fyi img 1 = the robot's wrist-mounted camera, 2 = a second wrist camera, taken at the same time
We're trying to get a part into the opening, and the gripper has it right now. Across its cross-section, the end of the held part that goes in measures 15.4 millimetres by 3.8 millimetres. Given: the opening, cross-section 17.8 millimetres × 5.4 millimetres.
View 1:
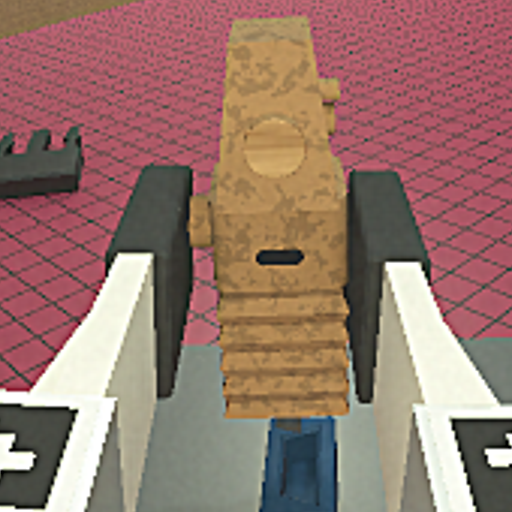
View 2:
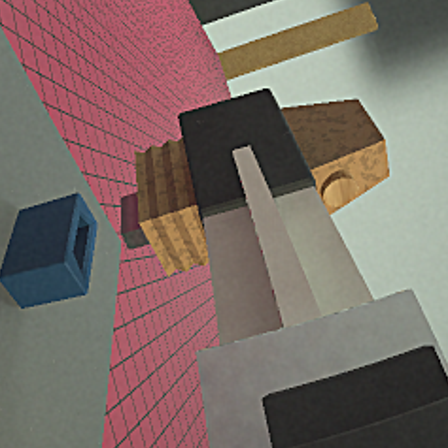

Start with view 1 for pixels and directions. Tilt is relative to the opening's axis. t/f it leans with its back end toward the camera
false
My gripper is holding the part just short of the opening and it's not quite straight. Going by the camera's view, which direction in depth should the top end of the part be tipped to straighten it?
Toward the camera
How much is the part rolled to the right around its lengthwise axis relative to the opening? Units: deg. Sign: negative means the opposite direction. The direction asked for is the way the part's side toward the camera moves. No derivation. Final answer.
4
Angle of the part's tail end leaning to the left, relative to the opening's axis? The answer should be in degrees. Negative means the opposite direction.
-1
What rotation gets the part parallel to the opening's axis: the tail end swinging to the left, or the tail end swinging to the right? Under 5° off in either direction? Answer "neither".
neither
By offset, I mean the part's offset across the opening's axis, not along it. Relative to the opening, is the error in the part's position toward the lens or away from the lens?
Away from the lens
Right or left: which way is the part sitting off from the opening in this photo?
left
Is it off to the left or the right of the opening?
left
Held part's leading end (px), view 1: (288, 405)
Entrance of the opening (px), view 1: (299, 462)
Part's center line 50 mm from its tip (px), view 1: (273, 90)
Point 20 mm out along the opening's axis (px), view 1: (292, 362)
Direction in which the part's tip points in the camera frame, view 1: [0.05, 0.93, 0.36]
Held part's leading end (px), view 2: (123, 220)
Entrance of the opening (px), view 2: (83, 241)
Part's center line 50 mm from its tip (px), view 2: (338, 149)
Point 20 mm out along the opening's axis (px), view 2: (165, 218)
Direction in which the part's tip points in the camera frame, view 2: [-0.92, 0.33, 0.20]
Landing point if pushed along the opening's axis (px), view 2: (81, 232)
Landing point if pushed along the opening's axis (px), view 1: (292, 456)
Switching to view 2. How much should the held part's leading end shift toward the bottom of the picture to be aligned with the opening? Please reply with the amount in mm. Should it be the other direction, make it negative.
2
